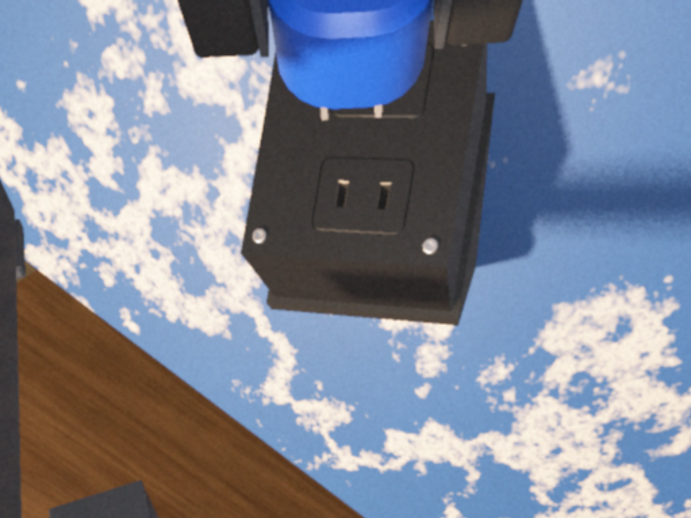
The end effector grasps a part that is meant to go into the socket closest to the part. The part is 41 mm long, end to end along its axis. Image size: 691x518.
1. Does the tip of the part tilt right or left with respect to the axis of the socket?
left
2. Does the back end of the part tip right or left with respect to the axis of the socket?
right
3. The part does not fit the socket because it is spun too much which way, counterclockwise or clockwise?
counterclockwise
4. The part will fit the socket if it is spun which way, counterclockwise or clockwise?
clockwise
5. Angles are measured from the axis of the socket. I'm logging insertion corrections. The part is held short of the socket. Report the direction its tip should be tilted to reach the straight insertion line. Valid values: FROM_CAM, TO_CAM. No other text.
TO_CAM
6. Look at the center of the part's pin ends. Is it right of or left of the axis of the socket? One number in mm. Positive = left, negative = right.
-3.8
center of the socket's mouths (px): (362, 195)
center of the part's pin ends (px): (351, 106)
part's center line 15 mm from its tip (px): (350, 60)
